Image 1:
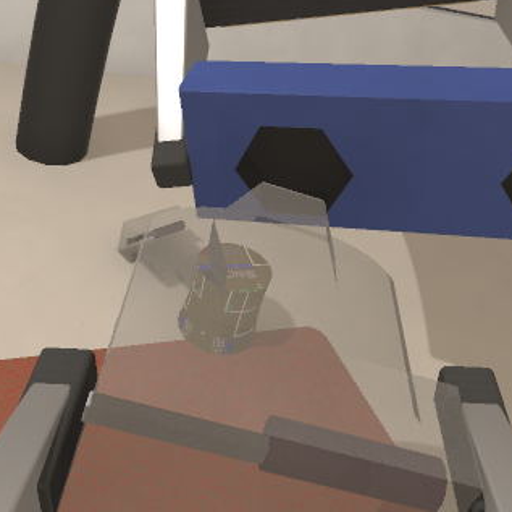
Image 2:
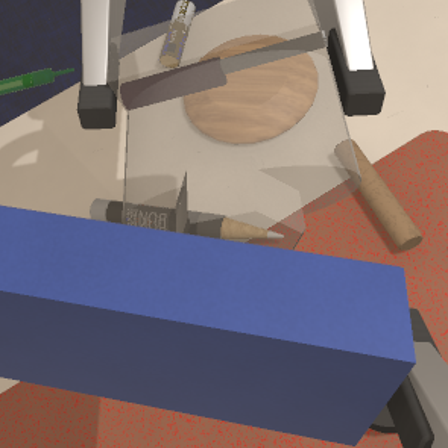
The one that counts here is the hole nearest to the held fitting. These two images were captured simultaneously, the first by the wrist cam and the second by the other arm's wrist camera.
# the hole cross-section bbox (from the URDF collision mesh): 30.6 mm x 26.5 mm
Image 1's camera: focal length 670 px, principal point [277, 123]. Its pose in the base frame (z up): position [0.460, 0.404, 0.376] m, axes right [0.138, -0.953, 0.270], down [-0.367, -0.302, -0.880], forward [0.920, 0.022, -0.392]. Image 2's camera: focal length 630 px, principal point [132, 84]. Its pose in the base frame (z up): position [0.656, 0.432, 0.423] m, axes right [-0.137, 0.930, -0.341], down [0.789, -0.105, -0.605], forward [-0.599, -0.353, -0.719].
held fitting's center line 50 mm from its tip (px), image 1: [267, 411]
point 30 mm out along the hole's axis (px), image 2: [237, 182]
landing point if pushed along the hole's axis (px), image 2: [234, 316]
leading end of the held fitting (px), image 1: [274, 232]
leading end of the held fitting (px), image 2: [239, 245]
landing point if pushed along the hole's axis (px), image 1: [286, 190]
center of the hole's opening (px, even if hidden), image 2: [226, 301]
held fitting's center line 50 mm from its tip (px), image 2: [223, 85]
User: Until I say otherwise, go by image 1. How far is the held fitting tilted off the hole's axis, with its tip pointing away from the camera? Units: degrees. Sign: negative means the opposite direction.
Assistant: +4
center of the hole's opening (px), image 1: [293, 172]
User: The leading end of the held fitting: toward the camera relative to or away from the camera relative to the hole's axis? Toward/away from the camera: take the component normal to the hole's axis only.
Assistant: away
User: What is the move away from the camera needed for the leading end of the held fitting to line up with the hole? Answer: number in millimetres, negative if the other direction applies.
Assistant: -6
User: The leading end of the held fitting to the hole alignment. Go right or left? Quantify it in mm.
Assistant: 0 mm
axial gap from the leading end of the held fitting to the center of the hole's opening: 17 mm
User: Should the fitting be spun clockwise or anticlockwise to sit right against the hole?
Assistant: anticlockwise
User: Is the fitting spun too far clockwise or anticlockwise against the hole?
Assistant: clockwise
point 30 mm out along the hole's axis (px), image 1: [271, 250]
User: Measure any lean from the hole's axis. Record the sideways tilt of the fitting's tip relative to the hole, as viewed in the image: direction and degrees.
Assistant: Left, 8°
